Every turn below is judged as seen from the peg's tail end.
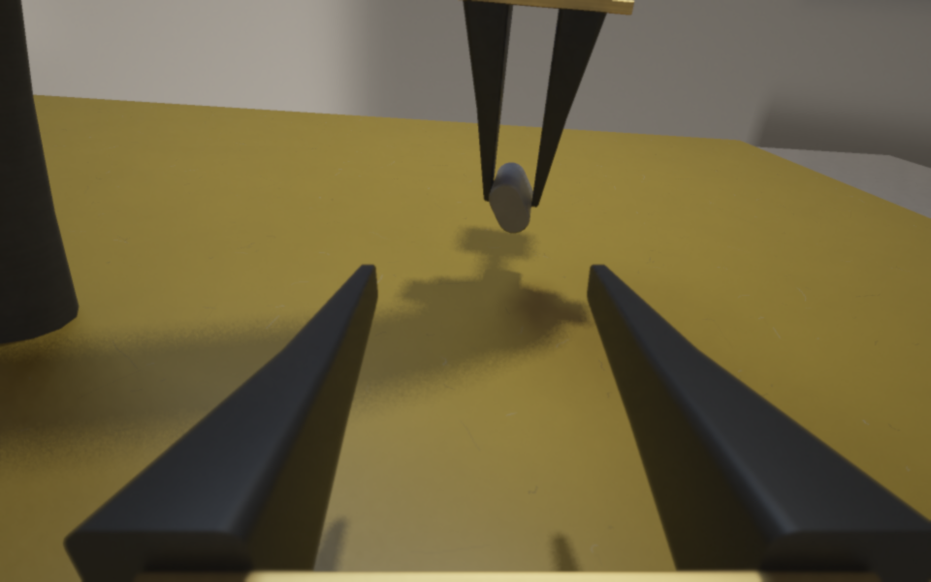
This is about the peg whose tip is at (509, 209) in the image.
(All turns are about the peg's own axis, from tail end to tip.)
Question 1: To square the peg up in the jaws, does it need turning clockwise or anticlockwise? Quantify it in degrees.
anticlockwise, 30.5°
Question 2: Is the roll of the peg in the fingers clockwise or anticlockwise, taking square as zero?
clockwise
